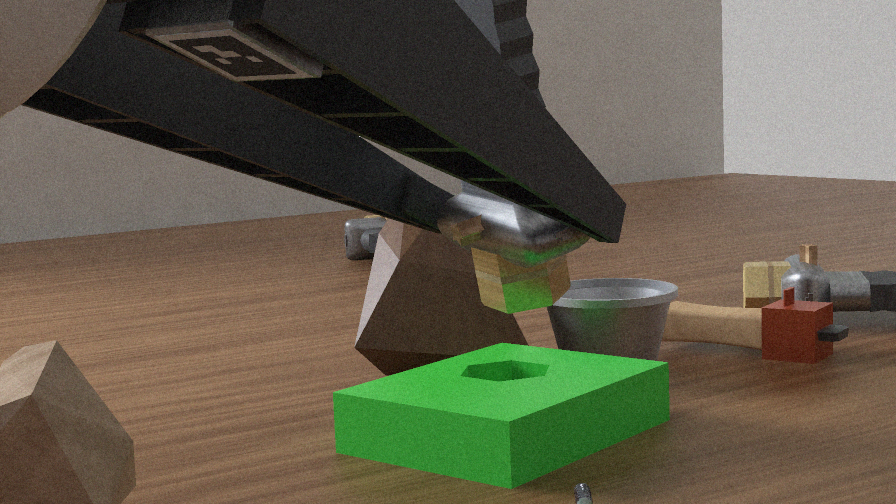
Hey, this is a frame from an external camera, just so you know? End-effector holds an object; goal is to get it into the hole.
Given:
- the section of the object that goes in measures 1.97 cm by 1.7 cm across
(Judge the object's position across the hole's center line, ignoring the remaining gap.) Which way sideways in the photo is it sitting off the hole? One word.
right

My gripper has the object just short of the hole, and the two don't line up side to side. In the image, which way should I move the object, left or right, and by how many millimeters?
Left, 5.2 mm

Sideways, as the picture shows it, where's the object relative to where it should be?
Too far right

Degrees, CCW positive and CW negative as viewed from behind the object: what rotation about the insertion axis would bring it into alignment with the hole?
19°

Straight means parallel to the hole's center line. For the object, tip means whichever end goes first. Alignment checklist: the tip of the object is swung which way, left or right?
right

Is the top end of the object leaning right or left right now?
Left

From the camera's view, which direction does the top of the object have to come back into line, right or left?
Right

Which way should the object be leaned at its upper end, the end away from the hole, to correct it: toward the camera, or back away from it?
Back away from it
